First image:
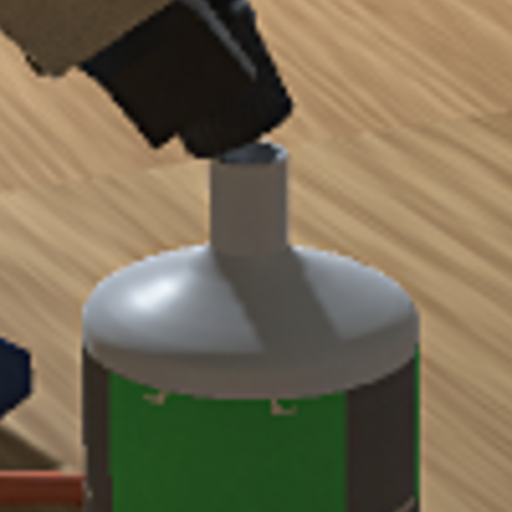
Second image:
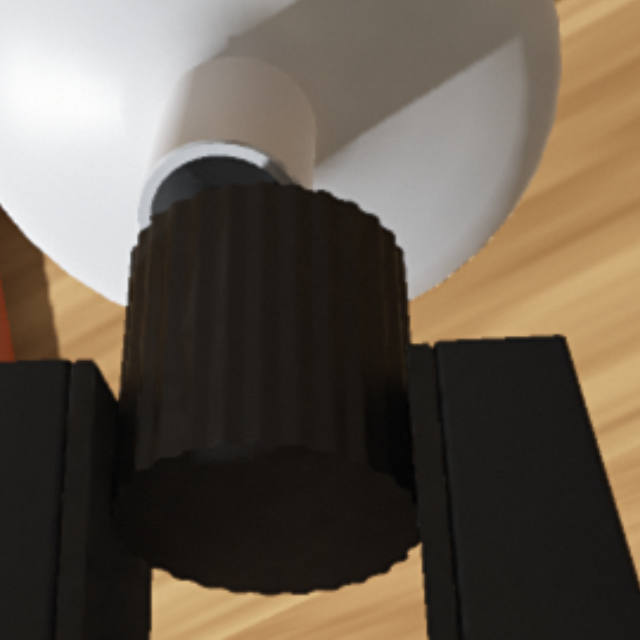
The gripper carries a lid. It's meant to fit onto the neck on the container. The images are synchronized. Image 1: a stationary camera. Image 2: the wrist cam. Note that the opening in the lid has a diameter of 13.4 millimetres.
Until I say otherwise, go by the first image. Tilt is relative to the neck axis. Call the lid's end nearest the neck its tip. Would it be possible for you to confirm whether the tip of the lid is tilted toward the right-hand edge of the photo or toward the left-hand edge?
It is tilted toward the right-hand edge.
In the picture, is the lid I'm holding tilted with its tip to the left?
No
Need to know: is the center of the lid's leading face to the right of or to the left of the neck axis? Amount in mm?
1.1 mm left
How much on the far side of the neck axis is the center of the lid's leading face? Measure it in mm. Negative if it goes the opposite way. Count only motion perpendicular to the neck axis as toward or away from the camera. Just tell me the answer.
-3.2
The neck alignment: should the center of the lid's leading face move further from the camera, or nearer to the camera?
Further
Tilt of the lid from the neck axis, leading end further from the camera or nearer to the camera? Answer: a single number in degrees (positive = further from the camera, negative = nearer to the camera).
-1
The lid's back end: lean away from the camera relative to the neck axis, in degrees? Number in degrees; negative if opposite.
1
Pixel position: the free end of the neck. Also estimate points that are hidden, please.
(248, 152)
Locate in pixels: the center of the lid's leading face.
(240, 129)
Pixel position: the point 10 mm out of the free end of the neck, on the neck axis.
(247, 90)
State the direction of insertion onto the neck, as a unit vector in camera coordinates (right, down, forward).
[0.05, 0.96, 0.27]
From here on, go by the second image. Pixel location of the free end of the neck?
(221, 221)
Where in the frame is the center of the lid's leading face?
(266, 268)
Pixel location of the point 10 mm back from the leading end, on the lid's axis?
(266, 404)
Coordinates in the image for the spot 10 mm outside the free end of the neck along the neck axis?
(209, 297)
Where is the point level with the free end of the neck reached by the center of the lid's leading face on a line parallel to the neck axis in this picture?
(270, 232)
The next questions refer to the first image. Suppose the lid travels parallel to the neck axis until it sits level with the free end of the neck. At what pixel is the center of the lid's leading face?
(240, 159)
